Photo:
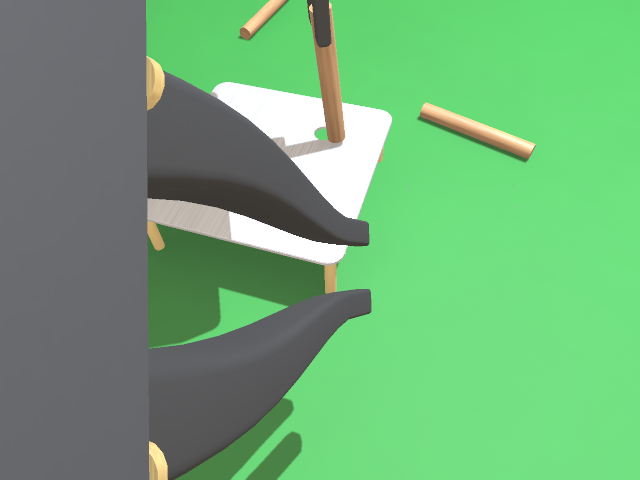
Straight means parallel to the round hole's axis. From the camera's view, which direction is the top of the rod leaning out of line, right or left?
Left
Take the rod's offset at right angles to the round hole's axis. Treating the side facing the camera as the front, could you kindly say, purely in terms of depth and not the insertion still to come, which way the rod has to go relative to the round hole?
Toward the back
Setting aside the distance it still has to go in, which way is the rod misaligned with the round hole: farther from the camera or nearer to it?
Nearer
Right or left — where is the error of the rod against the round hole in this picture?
Right
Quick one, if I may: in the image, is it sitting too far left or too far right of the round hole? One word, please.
right
